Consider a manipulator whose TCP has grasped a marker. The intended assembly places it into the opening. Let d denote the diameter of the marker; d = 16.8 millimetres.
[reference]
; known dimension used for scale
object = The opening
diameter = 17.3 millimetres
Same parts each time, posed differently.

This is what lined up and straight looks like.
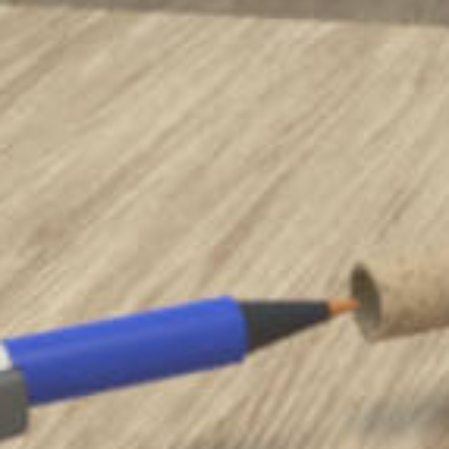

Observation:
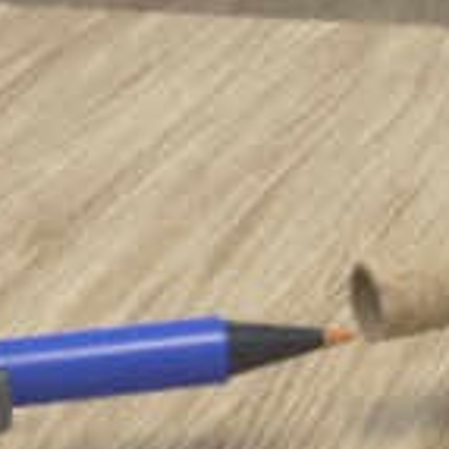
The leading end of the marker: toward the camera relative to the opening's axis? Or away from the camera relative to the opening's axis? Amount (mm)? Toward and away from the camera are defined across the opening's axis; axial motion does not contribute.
Away, 3.5 mm
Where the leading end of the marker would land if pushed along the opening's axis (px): [366, 332]
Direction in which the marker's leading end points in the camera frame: [0.98, -0.09, 0.19]

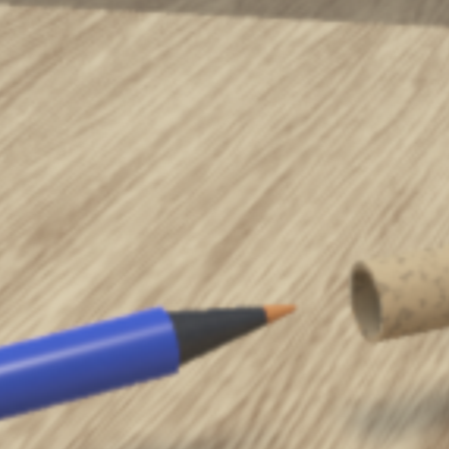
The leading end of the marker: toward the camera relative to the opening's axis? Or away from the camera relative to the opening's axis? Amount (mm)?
Away, 5.2 mm
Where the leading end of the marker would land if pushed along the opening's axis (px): [356, 295]
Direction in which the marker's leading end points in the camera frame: [0.91, -0.21, 0.37]

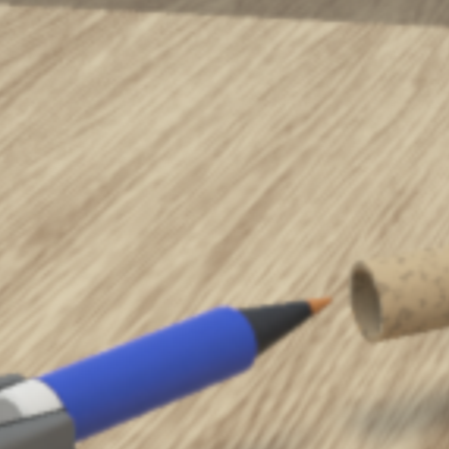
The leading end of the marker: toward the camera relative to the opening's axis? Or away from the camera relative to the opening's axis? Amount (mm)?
Away, 3.9 mm
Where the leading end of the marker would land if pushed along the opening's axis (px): [358, 294]
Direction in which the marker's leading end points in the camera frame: [0.66, -0.23, 0.71]

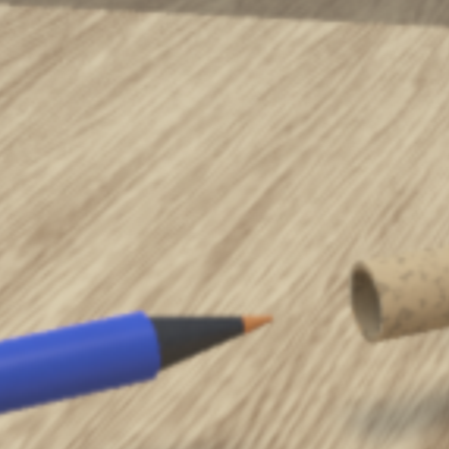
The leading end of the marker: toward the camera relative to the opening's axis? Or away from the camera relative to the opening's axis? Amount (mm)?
Away, 4.6 mm
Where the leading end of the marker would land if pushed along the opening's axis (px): [358, 300]
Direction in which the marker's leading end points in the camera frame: [0.87, -0.16, 0.47]

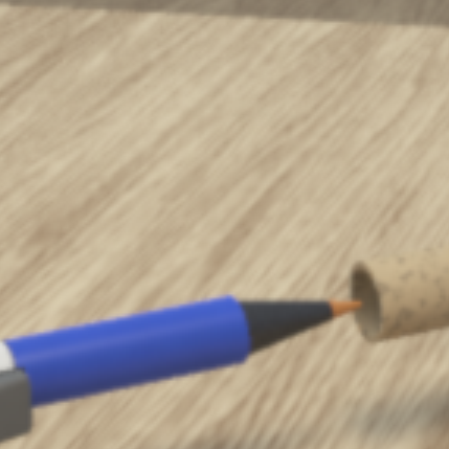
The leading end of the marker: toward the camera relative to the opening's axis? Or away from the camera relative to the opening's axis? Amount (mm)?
Away, 1.7 mm
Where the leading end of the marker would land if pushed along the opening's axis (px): [363, 303]
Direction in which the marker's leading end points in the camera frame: [0.89, -0.15, 0.44]

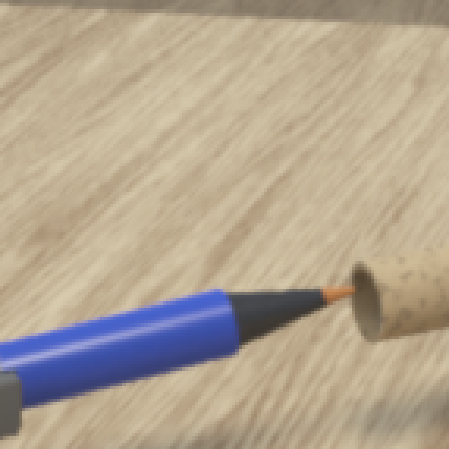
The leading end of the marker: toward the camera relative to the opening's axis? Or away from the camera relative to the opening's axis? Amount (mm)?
Away, 4.1 mm
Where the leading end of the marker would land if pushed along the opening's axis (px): [356, 289]
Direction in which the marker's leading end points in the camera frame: [0.92, -0.21, 0.34]

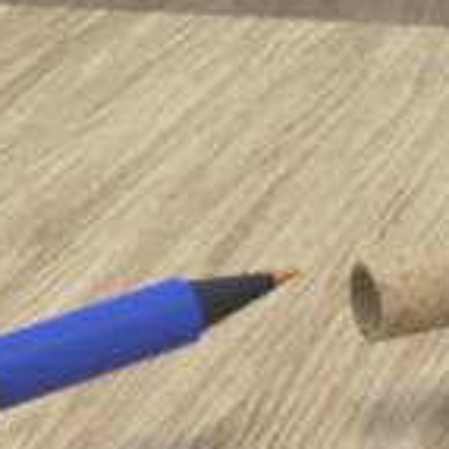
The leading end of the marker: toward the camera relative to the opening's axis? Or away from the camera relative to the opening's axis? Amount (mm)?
Away, 8.7 mm
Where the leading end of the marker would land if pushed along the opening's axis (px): [344, 262]
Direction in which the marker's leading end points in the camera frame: [0.80, -0.25, 0.55]
